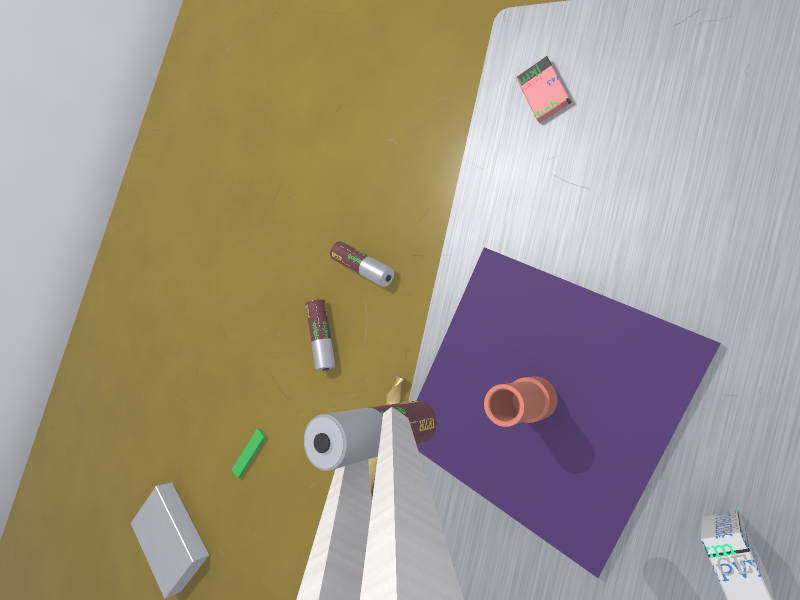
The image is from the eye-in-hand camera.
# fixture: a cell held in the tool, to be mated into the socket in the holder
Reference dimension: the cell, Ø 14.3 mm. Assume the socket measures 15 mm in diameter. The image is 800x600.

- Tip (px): (418,421)
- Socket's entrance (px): (503,405)
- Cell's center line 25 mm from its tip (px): (377,430)
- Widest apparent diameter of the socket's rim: 33 px
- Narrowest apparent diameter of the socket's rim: 29 px
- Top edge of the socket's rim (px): (499,389)
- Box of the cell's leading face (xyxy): [401, 400, 437, 443]
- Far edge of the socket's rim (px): (489,408)
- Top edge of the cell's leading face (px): (414,400)
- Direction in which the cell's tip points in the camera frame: [0.52, 0.10, 0.85]
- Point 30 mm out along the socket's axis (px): (478,411)
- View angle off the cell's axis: 30°
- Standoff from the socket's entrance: 80.3 mm
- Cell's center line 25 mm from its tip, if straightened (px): (377,430)
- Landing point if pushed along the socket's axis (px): (502,403)
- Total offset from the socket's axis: 1.2 mm
